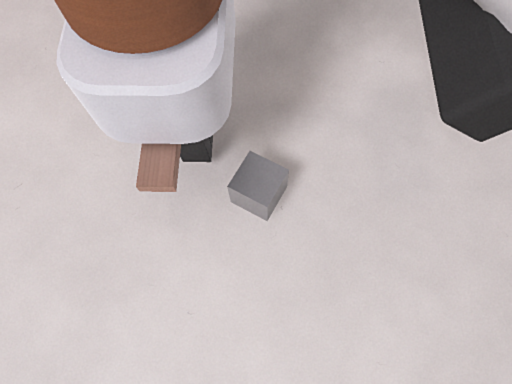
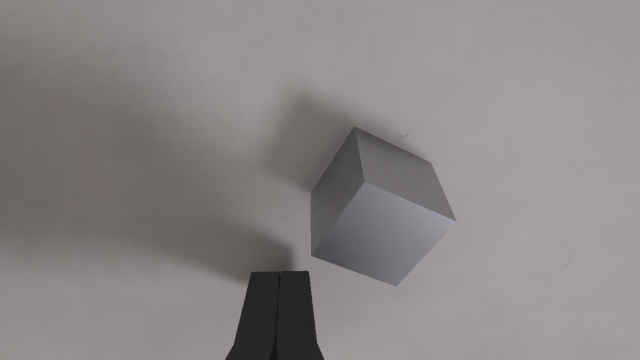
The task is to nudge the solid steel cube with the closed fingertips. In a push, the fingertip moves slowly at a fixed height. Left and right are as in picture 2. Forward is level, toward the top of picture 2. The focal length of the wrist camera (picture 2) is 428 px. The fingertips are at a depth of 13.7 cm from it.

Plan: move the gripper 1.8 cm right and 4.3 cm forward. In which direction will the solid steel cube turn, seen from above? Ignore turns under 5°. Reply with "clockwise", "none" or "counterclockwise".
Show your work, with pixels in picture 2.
The push goes from (281, 290) to (342, 180).
In picture 2, it goes mostly up.
The center of mass is at (375, 206). Projected to the push's height, it's at (372, 194).
The push's line passes left of the center of mass.
Pushing up, left of the center of mass, turns it clockwise.
Answer: clockwise
